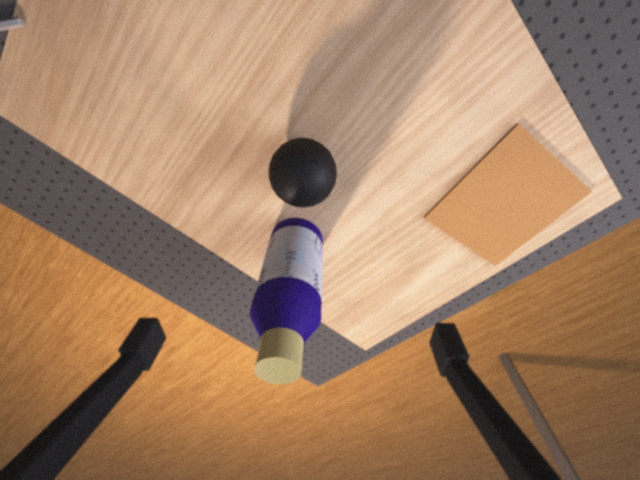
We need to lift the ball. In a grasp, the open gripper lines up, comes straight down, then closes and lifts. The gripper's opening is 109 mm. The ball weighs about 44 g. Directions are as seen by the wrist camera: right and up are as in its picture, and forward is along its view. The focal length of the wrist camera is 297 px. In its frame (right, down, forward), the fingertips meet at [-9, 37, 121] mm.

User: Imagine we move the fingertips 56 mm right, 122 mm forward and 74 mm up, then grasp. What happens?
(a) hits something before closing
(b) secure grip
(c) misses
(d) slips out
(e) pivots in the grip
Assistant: a
